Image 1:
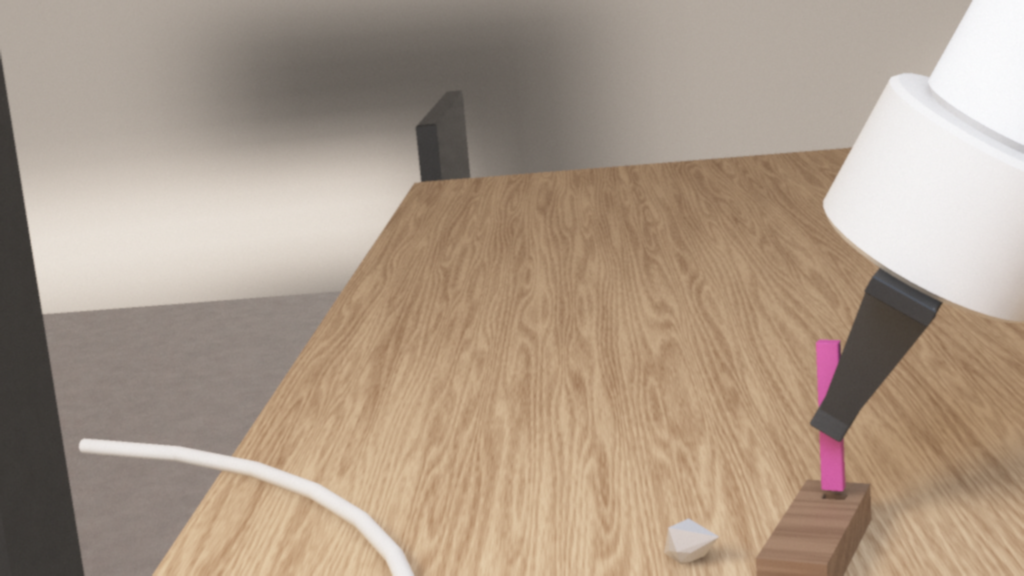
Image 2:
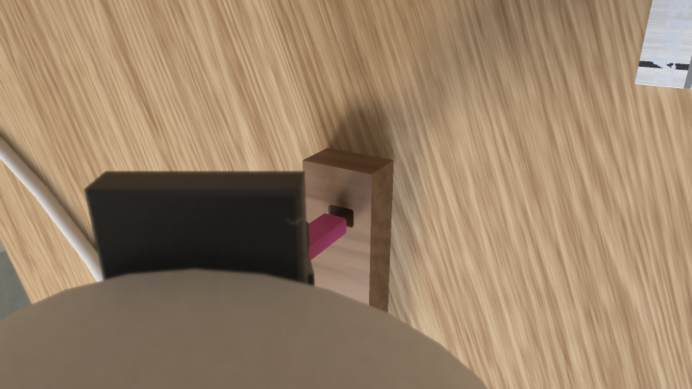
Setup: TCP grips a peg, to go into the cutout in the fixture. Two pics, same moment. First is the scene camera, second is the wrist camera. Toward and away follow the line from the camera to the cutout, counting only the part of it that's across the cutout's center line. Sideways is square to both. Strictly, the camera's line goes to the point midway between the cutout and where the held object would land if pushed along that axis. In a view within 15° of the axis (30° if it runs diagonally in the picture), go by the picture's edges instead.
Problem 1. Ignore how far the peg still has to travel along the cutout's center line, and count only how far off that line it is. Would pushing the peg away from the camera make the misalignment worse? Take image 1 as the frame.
No

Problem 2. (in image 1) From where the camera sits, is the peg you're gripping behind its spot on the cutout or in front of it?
In front

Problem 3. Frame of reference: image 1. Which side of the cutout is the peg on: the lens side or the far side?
the lens side
